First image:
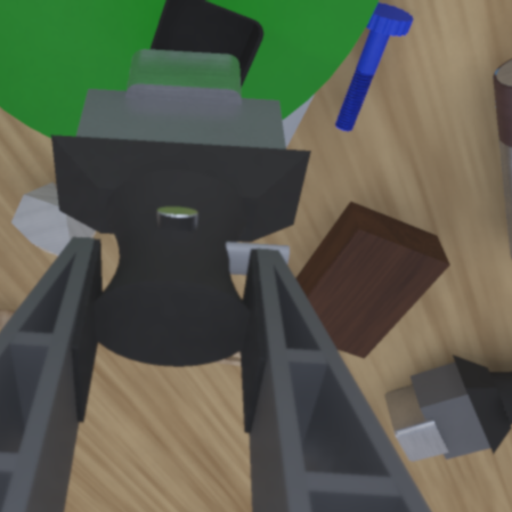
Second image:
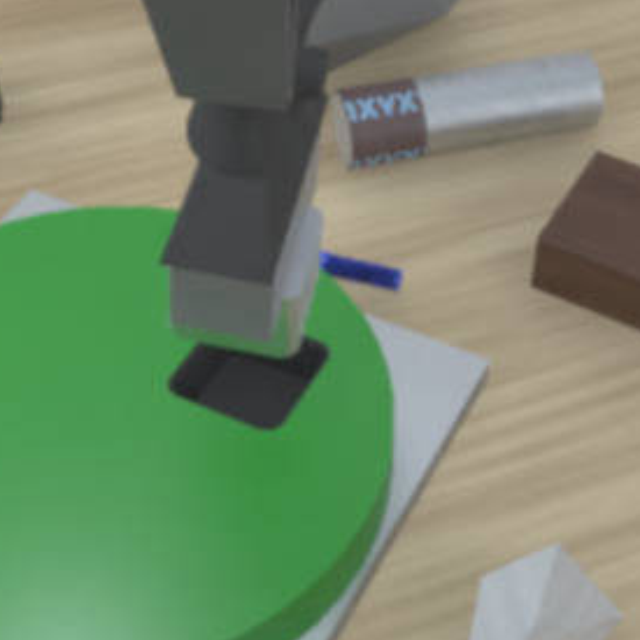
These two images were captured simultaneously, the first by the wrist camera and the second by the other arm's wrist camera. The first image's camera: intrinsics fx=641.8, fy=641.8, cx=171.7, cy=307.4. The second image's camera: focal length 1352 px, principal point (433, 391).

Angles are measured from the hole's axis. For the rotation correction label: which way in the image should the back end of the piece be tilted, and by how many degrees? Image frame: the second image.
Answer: Left, 5°

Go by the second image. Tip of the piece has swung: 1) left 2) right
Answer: 1

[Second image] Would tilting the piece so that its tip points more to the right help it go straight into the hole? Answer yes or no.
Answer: yes

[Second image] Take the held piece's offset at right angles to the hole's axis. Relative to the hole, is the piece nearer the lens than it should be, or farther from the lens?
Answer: Nearer

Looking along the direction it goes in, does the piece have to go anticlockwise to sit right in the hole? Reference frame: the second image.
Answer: No

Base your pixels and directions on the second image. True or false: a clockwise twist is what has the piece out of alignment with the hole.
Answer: False
